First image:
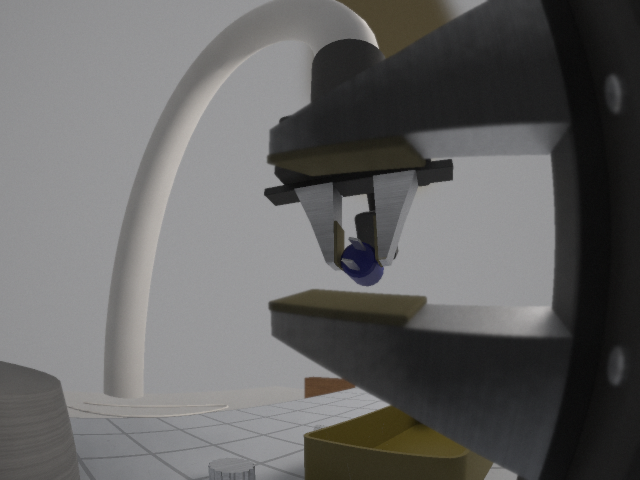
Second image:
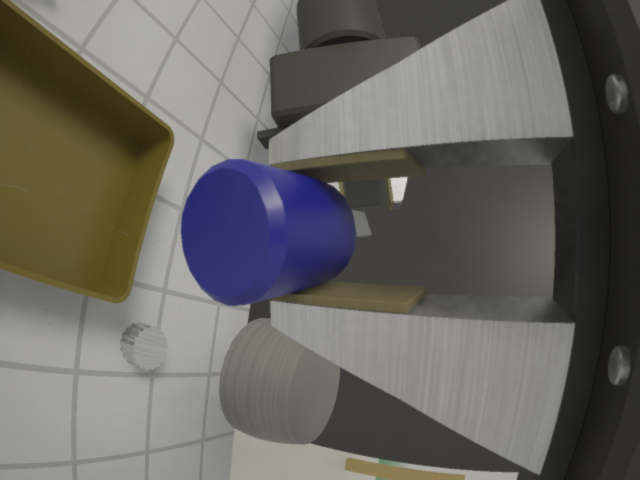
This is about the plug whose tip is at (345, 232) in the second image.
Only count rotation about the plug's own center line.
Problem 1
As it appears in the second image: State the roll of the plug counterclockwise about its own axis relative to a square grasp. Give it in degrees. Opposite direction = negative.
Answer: 18

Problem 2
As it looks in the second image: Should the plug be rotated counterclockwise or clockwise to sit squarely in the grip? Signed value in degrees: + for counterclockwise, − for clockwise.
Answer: -18

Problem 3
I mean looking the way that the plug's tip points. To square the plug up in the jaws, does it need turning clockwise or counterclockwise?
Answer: Clockwise

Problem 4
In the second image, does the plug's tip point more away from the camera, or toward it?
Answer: Away
